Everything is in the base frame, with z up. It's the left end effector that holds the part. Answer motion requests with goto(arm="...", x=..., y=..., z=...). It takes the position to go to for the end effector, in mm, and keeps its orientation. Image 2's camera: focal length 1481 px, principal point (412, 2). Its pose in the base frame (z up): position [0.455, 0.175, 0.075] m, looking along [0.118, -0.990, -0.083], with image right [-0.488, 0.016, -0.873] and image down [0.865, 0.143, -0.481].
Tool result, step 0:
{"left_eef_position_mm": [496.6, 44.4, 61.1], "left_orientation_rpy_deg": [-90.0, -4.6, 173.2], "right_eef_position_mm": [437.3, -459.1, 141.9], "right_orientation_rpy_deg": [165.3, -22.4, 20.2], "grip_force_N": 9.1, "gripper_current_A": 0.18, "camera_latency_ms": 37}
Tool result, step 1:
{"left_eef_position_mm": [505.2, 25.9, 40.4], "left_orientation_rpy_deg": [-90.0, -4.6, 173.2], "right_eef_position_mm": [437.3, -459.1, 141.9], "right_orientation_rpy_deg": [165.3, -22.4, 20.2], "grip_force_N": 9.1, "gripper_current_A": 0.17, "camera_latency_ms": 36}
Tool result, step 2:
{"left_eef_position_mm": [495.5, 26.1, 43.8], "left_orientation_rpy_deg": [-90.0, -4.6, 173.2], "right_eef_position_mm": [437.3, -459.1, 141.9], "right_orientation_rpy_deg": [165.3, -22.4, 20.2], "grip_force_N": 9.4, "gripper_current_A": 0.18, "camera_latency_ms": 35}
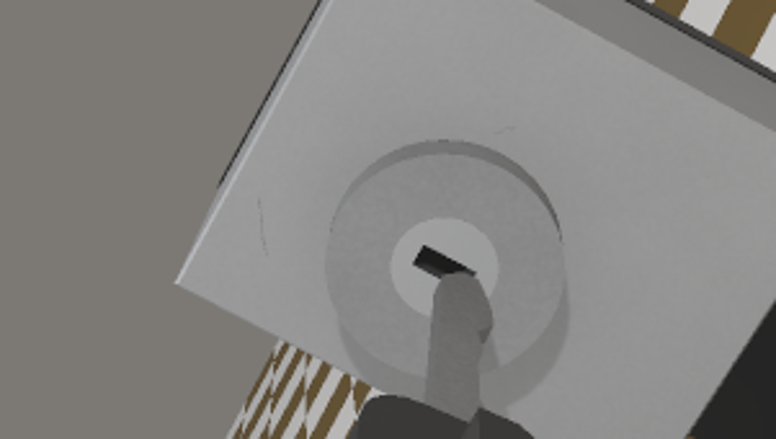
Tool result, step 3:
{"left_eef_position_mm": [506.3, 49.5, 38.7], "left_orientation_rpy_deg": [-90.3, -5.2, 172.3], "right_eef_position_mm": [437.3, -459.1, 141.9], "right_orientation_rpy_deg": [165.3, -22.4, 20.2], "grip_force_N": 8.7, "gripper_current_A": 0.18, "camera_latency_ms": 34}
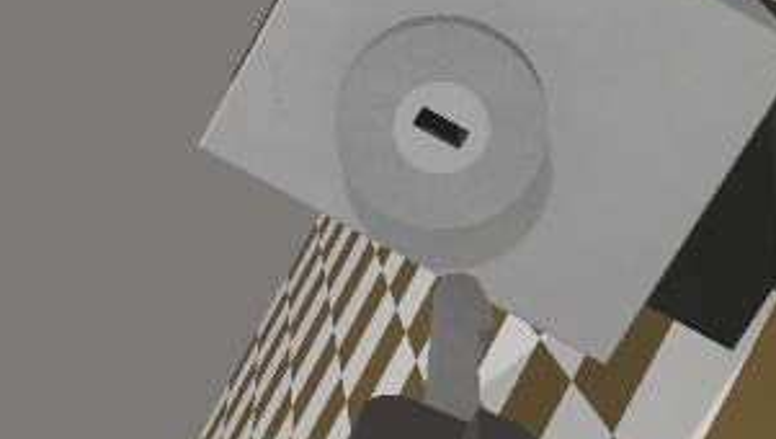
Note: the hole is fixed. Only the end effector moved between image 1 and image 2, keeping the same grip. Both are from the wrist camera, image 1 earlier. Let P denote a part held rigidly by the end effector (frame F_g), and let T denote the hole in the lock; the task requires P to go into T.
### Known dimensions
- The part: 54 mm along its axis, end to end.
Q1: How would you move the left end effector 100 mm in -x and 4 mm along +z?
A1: goto(arm="left", x=406.3, y=49.5, z=42.7)
